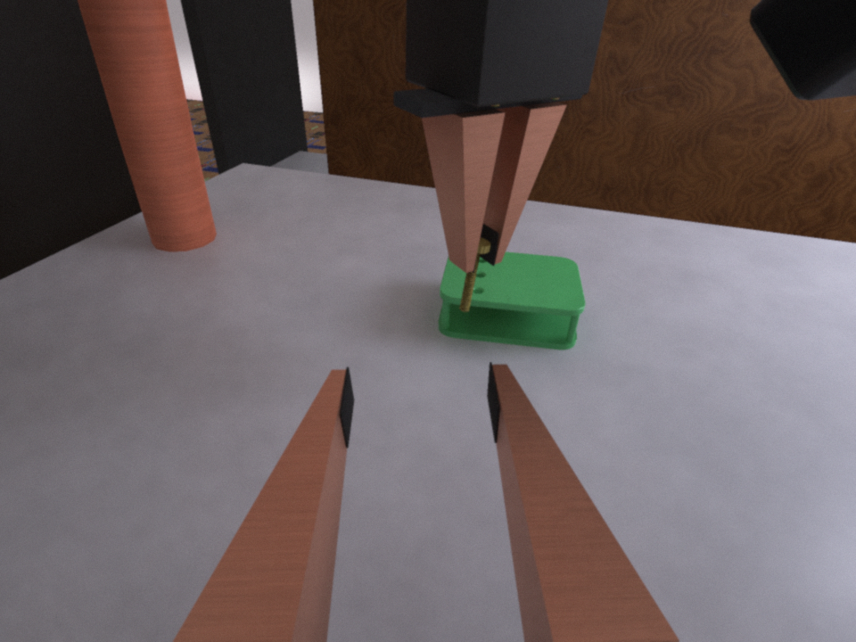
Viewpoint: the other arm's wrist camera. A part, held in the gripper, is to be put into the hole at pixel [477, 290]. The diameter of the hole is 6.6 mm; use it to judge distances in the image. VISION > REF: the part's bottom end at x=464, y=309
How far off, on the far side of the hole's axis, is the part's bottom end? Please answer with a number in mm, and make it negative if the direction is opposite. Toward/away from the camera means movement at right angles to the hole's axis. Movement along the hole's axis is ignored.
-37
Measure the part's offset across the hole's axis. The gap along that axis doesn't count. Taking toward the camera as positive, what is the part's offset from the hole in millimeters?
37 mm
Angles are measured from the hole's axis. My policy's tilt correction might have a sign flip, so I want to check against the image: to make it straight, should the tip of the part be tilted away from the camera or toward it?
The tip should be tilted away from the camera.
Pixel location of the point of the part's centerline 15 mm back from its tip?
x=468, y=286
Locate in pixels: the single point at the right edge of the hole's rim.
x=482, y=290
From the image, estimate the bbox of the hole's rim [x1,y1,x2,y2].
[472, 287, 482, 293]
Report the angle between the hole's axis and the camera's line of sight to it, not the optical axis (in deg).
59°
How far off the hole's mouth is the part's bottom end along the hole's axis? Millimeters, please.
8 mm
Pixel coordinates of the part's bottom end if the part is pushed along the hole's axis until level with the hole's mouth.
x=463, y=320
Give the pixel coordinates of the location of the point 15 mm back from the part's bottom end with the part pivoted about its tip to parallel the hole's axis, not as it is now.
x=466, y=287
